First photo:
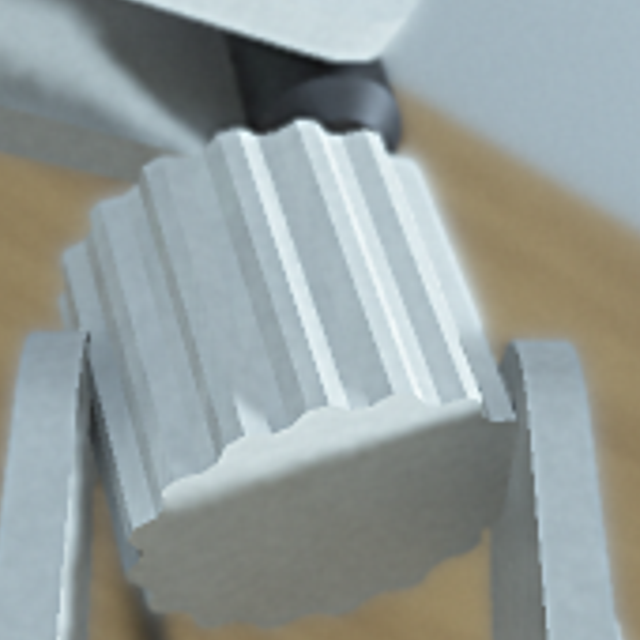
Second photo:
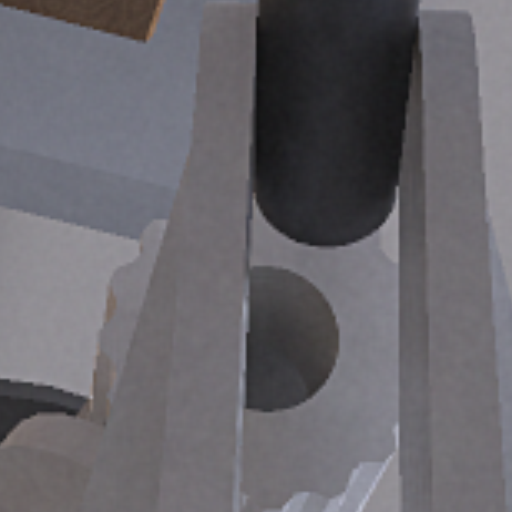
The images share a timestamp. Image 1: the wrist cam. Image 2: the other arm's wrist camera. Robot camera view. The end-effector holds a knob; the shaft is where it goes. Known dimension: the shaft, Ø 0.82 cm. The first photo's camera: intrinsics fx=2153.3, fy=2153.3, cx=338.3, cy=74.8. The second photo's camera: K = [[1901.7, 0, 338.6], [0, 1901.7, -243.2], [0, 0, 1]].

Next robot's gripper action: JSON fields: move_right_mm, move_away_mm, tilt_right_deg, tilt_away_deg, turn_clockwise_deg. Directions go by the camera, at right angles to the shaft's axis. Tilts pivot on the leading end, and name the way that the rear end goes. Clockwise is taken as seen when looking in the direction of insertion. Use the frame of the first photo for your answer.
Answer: {"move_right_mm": 5.6, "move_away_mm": 1.4, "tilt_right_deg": -3, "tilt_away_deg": -11, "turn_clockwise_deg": 0}
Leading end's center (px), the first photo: [246, 252]
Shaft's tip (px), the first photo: [335, 156]
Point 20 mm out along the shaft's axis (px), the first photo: [420, 439]
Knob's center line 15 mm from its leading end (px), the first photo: [330, 512]
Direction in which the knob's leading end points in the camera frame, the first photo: [-0.28, -0.73, 0.63]
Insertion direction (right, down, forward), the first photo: [-0.19, -0.61, 0.77]
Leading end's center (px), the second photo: [266, 337]
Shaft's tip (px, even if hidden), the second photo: [324, 199]
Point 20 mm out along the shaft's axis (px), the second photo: [311, 375]
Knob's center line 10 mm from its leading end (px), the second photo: [248, 391]
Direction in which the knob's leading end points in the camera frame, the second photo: [0.14, -0.58, -0.80]
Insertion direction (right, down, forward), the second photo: [0.05, -0.72, -0.69]
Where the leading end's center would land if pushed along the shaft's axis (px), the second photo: [268, 275]
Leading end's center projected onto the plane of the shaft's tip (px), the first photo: [225, 165]
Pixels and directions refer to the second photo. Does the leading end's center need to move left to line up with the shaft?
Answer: No
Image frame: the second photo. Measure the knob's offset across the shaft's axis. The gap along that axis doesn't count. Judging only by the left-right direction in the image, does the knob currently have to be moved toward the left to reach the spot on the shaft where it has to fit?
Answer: No
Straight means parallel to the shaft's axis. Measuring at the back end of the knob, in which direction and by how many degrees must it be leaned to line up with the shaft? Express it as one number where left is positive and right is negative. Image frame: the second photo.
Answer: -6°
